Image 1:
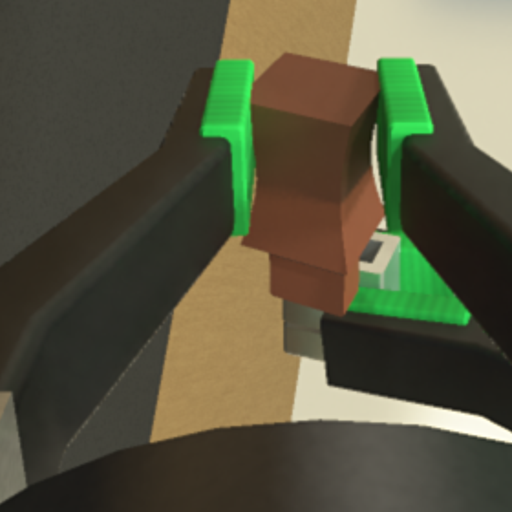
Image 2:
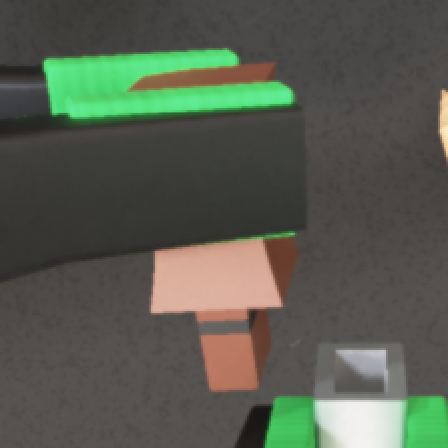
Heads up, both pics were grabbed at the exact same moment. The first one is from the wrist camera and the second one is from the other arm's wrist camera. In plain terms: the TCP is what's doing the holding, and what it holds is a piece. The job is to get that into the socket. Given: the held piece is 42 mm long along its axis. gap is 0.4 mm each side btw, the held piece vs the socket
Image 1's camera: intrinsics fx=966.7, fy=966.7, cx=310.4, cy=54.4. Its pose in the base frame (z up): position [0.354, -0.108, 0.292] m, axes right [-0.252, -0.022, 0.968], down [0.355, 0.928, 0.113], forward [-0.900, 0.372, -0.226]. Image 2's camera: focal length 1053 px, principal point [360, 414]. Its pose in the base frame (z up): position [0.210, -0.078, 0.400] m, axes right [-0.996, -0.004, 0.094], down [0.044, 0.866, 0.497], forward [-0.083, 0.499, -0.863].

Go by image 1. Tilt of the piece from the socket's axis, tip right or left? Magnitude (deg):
Left, 1°
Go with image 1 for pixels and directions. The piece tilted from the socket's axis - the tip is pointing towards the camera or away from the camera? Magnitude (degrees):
Away, 5°
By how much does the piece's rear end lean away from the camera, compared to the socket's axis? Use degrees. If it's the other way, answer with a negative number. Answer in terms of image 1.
-5
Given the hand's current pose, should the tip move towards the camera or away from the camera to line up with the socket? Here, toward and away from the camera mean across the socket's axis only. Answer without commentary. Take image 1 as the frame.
Away
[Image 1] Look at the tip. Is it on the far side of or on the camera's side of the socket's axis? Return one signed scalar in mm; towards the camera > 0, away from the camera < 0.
17
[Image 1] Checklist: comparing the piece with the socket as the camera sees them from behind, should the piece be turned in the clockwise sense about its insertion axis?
No
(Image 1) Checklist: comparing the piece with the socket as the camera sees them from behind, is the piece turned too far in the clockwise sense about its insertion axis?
Yes
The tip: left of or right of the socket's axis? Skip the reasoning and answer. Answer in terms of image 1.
Left
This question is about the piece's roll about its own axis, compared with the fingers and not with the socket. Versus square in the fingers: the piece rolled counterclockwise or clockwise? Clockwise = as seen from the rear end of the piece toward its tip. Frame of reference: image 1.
Clockwise
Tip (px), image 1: [314, 294]
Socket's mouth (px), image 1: [341, 245]
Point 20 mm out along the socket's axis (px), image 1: [340, 154]
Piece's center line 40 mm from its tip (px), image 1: [315, 98]
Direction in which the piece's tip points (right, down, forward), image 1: [0.00, 0.89, 0.45]
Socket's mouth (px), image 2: [360, 370]
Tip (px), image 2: [242, 368]
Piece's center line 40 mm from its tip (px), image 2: [199, 101]
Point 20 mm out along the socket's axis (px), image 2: [360, 244]
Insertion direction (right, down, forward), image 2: [0.00, 0.88, 0.47]
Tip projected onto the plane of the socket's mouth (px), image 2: [242, 373]
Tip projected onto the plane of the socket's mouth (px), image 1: [314, 298]
